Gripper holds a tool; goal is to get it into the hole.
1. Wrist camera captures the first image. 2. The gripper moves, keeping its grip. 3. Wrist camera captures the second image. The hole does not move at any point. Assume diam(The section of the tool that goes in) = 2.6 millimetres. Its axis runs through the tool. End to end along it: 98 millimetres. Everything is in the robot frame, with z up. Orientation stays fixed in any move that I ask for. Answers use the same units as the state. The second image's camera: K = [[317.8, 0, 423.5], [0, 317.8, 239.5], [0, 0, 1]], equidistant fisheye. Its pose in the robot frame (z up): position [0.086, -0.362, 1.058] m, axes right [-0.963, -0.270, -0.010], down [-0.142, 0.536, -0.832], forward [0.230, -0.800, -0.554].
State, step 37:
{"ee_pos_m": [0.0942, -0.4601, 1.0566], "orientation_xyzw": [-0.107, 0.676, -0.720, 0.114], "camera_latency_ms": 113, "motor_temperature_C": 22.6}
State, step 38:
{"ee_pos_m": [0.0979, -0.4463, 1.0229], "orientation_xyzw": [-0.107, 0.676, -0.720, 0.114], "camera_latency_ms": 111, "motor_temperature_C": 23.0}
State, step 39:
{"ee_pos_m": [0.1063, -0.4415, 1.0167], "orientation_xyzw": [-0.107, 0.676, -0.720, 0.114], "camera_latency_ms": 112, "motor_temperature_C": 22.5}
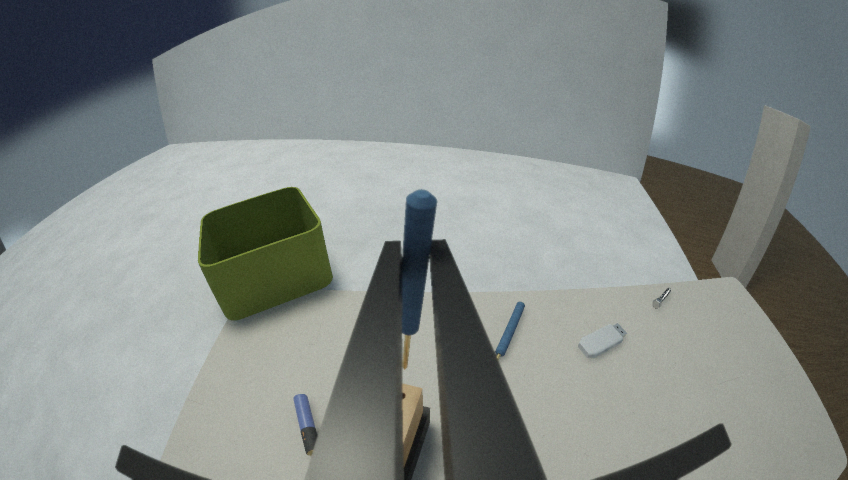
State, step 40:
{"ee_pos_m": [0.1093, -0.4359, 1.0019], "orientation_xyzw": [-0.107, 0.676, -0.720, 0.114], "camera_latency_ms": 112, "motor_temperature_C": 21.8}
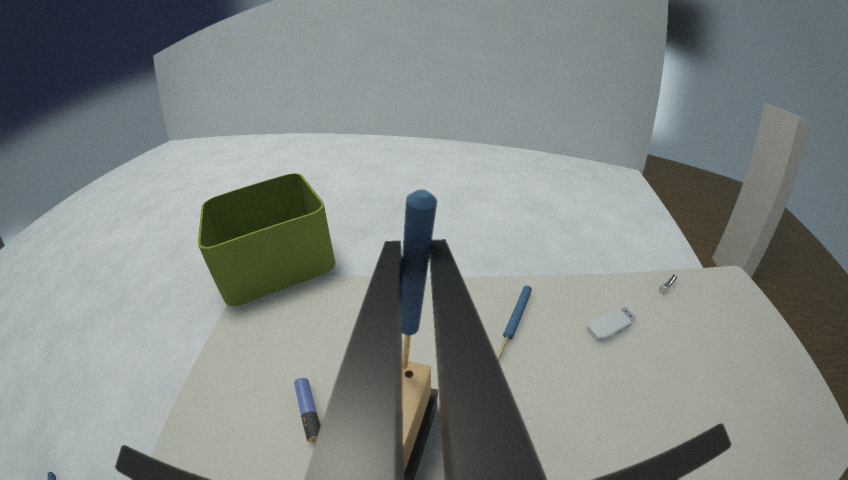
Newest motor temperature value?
21.8 C
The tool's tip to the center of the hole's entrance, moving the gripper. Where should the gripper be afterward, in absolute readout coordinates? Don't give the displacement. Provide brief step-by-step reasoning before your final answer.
Now at [0.1093, -0.4359, 1.0019]
Move by [-0.0019, -0.0004, -0.0040]
x: 0.1093 - 0.0019 = 0.1074
y: -0.4359 - 0.0004 = -0.4363
z: 1.0019 - 0.0040 = 0.9979
Final answer: [0.1074, -0.4363, 0.9979]
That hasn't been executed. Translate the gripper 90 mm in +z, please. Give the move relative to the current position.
[0.0000, 0.0000, 0.0900]
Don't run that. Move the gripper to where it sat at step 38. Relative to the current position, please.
[-0.0114, -0.0104, 0.0210]
